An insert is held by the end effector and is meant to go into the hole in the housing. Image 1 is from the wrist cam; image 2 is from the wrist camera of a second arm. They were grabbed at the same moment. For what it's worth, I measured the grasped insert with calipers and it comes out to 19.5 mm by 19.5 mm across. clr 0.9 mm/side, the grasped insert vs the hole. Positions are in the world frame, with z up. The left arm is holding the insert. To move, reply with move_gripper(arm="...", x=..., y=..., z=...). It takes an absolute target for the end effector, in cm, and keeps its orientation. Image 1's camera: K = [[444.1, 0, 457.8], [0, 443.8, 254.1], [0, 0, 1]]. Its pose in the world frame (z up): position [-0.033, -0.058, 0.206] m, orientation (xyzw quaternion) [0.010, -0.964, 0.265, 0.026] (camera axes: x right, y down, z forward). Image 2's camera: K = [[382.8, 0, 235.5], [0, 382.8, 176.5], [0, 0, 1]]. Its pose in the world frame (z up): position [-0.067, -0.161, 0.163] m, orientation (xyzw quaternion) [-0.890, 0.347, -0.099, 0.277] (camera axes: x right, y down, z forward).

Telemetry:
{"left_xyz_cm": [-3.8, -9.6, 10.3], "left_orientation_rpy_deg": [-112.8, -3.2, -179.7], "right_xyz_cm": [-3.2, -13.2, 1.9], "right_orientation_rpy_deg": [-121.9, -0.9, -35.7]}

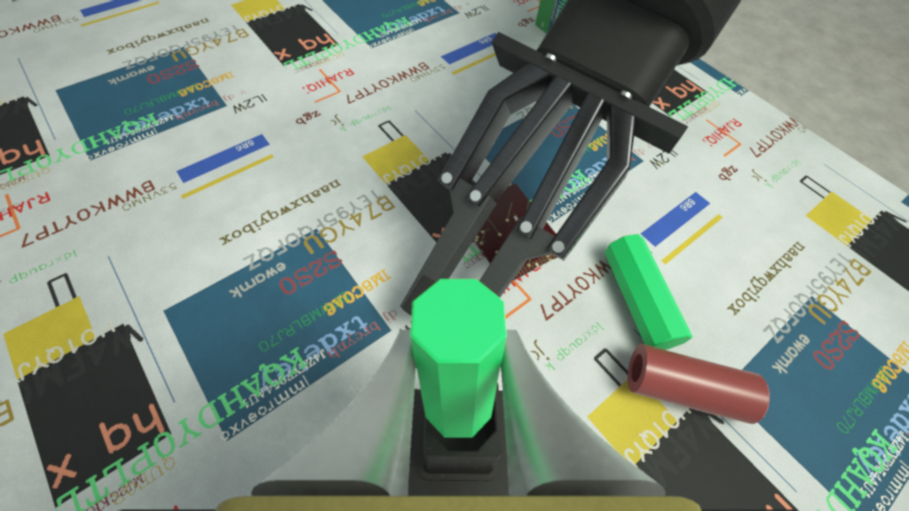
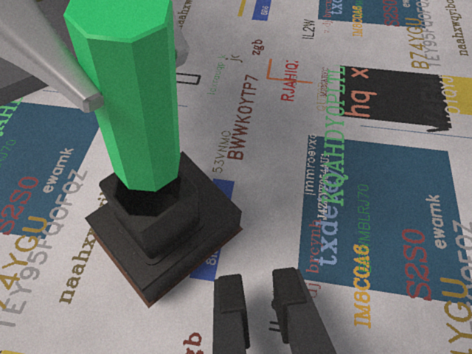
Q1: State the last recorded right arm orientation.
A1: [-121.9, -0.9, -35.7]

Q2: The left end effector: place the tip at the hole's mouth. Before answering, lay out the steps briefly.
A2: Now at [-3.8, -9.6, 10.3]
Move by [-0.2, 0.1, -1.2]
x: -3.8 - 0.2 = -4.0
y: -9.6 + 0.1 = -9.5
z: 10.3 - 1.2 = 9.1
So: move_gripper(arm="left", x=-4.0, y=-9.5, z=9.1)
